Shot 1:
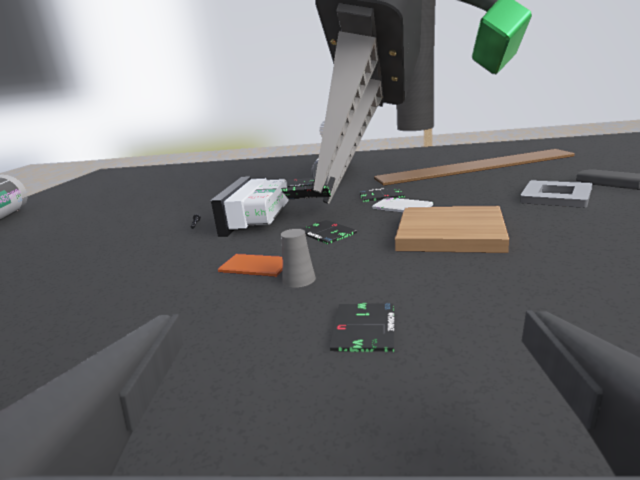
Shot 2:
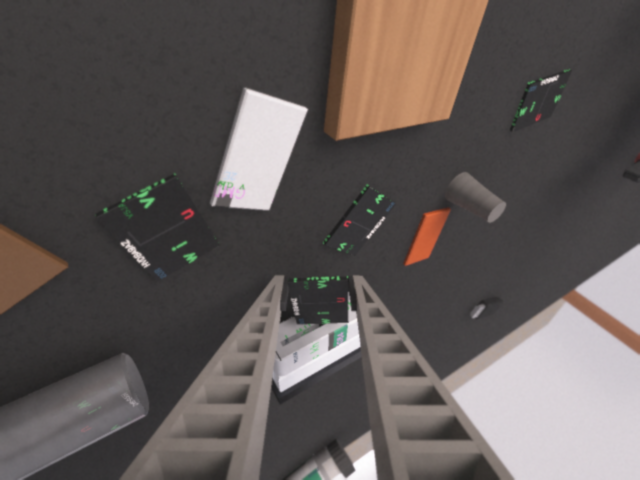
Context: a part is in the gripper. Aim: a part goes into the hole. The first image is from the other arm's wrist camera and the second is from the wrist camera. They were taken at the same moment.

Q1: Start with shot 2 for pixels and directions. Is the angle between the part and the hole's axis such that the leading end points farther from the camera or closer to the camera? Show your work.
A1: Leading end at (322, 321)
30 mm back along its center line: (318, 282)
If it were straight, that would be at (323, 279)
The difference has a component of 2.1 px closer to the camera
At about 1.91 px/mm, that's 2.1 / 1.91 = 1.1 mm
Its back end leans asin(1.1 / 30) = 2° that way, so its leading end points farther from the camera
Final answer: Farther
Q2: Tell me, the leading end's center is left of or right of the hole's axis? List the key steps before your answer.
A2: Leading end at (322, 321), hole at (304, 332)
Gap along the axis ≈ 5.0 mm
Pushed straight in, it lands at (322, 327)
Its miss has a component of 17.6 px right
Scale that way ≈ 2.13 px/mm
Offset = 17.6 / 2.13 = 8.3 mm
Final answer: Right
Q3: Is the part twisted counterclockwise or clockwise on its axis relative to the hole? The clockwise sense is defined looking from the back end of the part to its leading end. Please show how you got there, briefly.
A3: Across its leading end, its midline runs from (296, 322) to (348, 321)
Matched to the hole, that would run from (300, 334) to (344, 309)
So it's rolled about 32° clockwise
Final answer: Clockwise
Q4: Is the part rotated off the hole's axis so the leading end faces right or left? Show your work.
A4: Leading end at (322, 321)
30 mm back along its center line: (318, 282)
If it were straight, that would be at (323, 279)
The difference has a component of 5.4 px left
At about 2.48 px/mm, that's 5.4 / 2.48 = 2.2 mm
Its back end leans asin(2.2 / 30) = 4° that way, so its leading end points right
Final answer: Right
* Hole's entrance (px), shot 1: (281, 194)
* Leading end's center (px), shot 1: (284, 193)
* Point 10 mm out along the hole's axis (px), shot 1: (294, 193)
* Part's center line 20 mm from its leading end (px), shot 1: (312, 192)
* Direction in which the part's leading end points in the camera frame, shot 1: [-0.99, 0.05, 0.12]
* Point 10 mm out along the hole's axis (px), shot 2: (304, 319)
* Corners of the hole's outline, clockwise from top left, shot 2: (280, 341), (325, 318), (328, 322), (282, 346)
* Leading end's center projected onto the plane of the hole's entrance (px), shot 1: (277, 194)
